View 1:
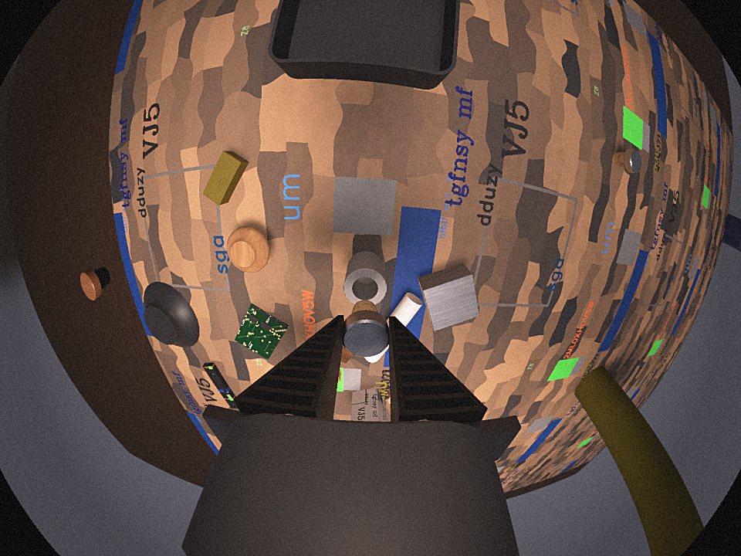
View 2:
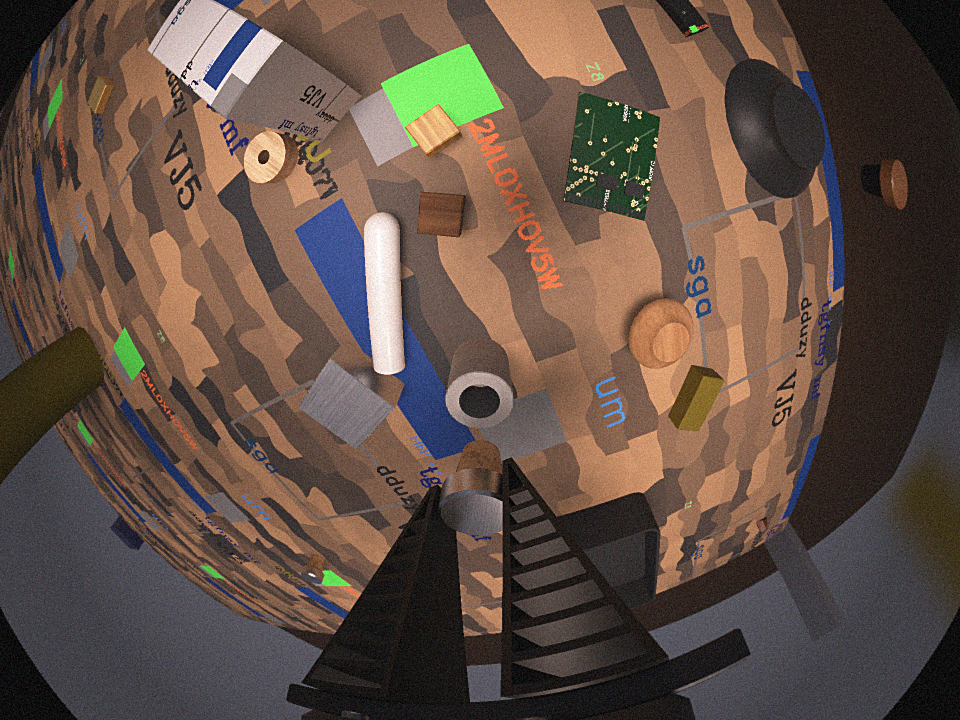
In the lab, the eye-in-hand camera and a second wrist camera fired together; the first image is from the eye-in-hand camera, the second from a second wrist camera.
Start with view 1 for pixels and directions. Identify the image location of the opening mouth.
[365, 288]
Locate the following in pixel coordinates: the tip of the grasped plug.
[364, 310]
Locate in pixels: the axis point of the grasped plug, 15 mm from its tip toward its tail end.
[365, 325]
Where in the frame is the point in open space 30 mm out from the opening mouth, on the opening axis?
[364, 312]
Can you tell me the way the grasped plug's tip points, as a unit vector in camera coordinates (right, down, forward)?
[-0.05, -0.42, 0.91]
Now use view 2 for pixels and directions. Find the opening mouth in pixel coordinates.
[479, 401]
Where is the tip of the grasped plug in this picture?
[481, 454]
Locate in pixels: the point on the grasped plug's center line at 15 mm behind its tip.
[478, 485]
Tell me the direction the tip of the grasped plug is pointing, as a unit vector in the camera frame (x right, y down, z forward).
[0.05, -0.46, 0.89]
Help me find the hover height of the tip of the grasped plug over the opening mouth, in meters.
0.0303
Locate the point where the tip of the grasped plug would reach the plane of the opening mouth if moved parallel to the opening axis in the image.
[481, 405]
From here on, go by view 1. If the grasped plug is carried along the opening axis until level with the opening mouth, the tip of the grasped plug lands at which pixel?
[365, 286]
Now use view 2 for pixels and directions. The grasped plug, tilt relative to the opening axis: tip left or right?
Right
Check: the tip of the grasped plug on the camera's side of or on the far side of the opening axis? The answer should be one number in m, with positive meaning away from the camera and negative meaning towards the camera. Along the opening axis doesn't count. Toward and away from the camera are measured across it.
0.0018
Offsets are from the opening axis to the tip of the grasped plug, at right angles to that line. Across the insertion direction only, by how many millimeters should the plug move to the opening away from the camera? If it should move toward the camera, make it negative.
-1.8 mm
